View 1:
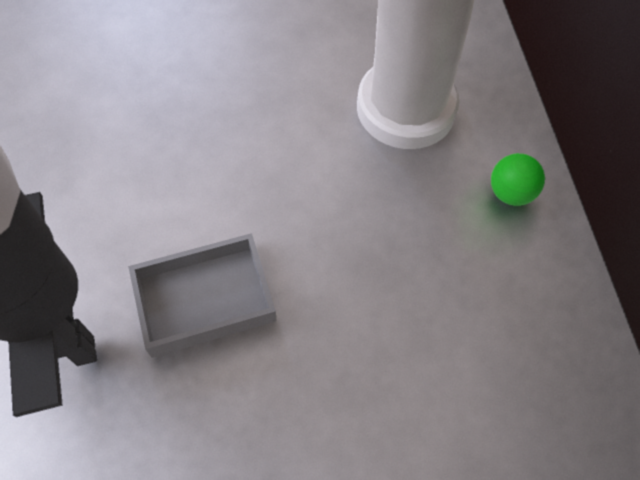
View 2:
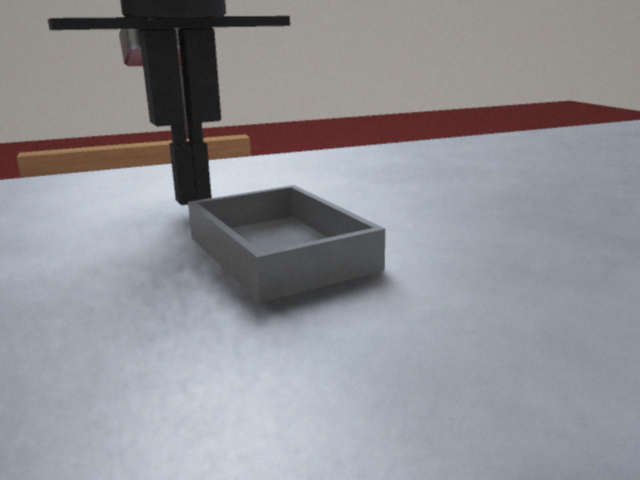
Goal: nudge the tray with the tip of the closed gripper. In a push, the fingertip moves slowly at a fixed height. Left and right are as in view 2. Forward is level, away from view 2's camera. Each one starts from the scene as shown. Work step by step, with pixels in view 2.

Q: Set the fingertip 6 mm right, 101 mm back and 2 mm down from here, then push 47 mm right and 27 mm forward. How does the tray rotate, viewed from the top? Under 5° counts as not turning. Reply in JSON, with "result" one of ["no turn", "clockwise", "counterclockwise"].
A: Center of mass: (279, 240)
Path: (163, 264) to (267, 243)
The line of the push goes through the center of mass.
That leaves almost no lever to turn it.
Answer: {"result": "no turn"}

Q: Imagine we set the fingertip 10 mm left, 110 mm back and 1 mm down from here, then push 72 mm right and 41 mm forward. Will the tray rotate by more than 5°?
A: Center of mass: (279, 240)
Path: (123, 271) to (283, 238)
The line of the push goes through the center of mass.
That leaves almost no lever to turn it.
Answer: No

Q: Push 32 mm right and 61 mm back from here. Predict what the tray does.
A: Center of mass: (279, 240)
Path: (193, 200) to (228, 232)
Looking along the push, its line passes 21 mm right of the center of mass.
Pushing on the right turns it counterclockwise.
Answer: It slides, and turns counterclockwise by about 10° (seen from above).

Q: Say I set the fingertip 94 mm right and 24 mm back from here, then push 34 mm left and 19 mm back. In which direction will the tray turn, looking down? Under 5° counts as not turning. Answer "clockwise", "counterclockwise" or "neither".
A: Center of mass: (279, 240)
Path: (340, 209) to (282, 221)
Looking along the push, its line passes 23 mm right of the center of mass.
Pushing on the right turns it counterclockwise.
Answer: counterclockwise

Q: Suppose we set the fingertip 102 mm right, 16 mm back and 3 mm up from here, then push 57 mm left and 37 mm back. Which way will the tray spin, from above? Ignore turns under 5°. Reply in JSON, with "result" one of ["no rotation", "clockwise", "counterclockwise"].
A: Center of mass: (279, 240)
Path: (353, 201) to (253, 222)
Looking along the push, its line passes 23 mm right of the center of mass.
Pushing on the right turns it counterclockwise.
Answer: {"result": "counterclockwise"}

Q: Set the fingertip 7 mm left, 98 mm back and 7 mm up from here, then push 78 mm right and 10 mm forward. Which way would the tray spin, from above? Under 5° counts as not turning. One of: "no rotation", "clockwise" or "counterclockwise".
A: Center of mass: (279, 240)
Path: (135, 246) to (298, 236)
Looking along the push, its line passes 19 mm right of the center of mass.
Pushing on the right turns it counterclockwise.
Answer: counterclockwise
